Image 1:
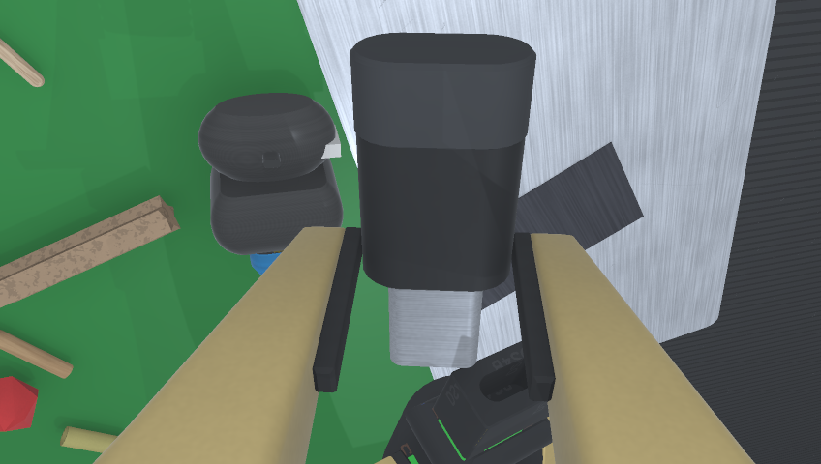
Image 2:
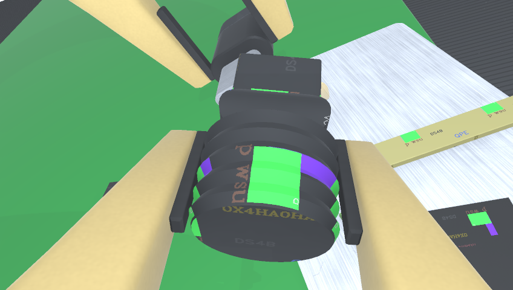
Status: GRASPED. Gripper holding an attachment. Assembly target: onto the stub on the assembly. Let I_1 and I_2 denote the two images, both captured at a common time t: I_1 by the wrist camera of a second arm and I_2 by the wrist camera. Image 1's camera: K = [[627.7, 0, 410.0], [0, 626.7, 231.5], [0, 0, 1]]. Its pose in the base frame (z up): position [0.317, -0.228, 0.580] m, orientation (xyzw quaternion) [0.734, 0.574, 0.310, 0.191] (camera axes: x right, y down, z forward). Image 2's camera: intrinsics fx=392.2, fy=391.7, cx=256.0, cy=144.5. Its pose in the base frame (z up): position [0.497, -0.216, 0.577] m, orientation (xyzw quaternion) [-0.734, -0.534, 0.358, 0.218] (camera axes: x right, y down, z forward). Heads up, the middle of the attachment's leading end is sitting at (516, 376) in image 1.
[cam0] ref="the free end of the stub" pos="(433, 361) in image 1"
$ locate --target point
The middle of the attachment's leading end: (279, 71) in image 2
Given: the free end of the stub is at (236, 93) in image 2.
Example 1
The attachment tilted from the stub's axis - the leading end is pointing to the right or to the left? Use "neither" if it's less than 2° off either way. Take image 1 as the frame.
right
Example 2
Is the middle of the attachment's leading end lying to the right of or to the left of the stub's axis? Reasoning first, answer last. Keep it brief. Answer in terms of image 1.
Leading end at (516, 376), stub at (433, 361)
Gap along the axis ≈ 2.3 mm
Pushed straight on, it lands at (518, 367)
Its miss has a component of 85.0 px to the right
Scale that way ≈ 6.08 px/mm
Offset = 85.0 / 6.08 = 14.0 mm
Final answer: right
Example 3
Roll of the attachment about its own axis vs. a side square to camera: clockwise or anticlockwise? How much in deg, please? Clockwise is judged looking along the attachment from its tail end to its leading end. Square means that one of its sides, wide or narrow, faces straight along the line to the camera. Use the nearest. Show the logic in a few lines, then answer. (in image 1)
Across its leading end, its midline runs from (498, 350) to (536, 404)
Square to the camera, that would run from (489, 357) to (544, 396)
So it's rolled about 23° anticlockwise
Final answer: anticlockwise, 23°
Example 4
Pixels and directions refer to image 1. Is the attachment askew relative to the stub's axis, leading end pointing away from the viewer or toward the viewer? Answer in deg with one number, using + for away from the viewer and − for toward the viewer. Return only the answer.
-11
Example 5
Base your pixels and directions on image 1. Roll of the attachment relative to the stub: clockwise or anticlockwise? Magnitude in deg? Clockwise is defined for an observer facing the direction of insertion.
clockwise, 35°
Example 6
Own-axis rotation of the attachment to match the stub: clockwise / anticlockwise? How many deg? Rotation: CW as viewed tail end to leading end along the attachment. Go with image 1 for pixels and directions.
anticlockwise, 35°
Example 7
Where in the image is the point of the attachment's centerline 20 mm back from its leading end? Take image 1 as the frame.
(480, 428)
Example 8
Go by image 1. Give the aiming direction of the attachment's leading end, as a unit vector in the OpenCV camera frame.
[0.22, -0.66, -0.72]
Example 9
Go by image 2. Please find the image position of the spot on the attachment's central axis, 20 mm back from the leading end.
(272, 131)
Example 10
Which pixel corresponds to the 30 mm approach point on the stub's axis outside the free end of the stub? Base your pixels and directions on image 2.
(227, 161)
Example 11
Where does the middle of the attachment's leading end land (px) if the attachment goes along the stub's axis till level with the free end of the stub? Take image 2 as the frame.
(279, 67)
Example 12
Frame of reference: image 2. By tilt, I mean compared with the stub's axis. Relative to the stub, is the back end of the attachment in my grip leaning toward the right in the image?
No
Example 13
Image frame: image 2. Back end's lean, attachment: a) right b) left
b
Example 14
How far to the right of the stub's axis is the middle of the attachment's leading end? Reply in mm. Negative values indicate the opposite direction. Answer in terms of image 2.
+11.0
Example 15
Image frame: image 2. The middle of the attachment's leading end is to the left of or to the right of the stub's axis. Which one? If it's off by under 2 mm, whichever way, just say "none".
right
